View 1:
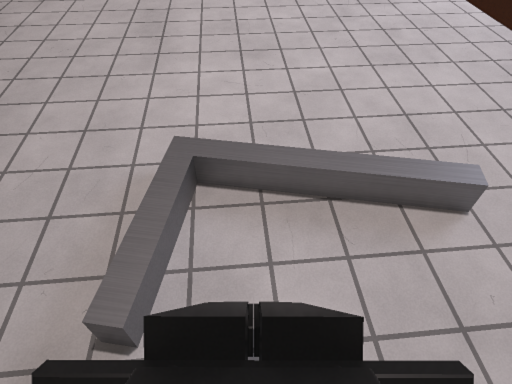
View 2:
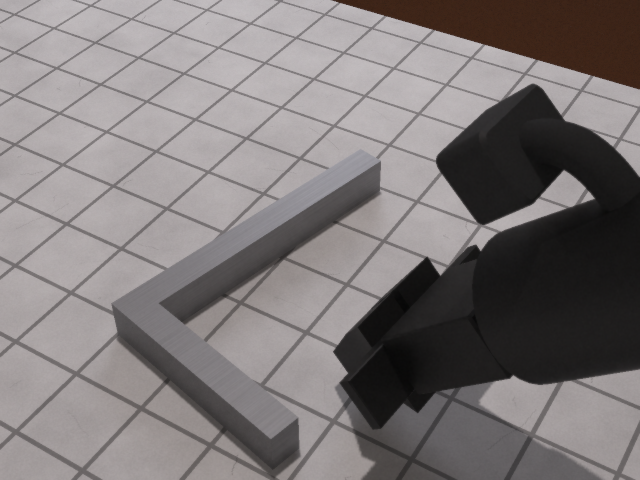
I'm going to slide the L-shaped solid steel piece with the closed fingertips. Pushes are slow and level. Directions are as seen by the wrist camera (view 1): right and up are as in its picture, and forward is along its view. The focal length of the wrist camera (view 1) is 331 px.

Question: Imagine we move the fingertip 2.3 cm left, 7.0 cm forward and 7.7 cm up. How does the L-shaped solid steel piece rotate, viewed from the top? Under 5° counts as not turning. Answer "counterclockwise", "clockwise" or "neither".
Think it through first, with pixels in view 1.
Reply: The push goes from (253, 315) to (214, 138).
In view 1, it goes mostly up.
The center of mass is at (265, 192). Projected to the push's height, it's at (265, 186).
The push's line passes left of the center of mass.
Pushing up, left of the center of mass, turns it clockwise.
Answer: clockwise
